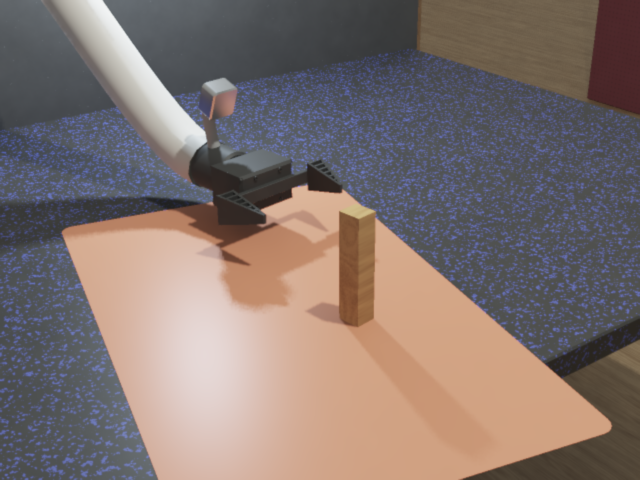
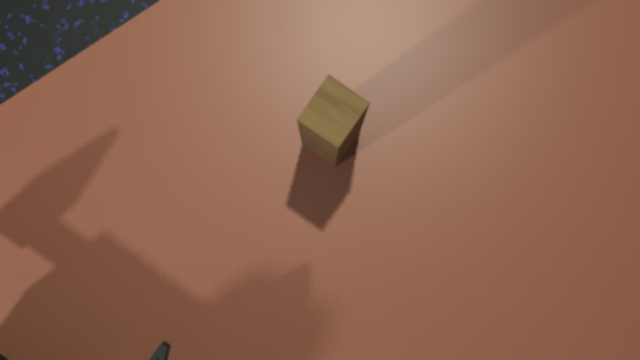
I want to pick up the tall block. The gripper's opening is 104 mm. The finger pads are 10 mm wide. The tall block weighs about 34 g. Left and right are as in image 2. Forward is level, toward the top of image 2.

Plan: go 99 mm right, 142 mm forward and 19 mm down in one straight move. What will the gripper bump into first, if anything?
The tall block
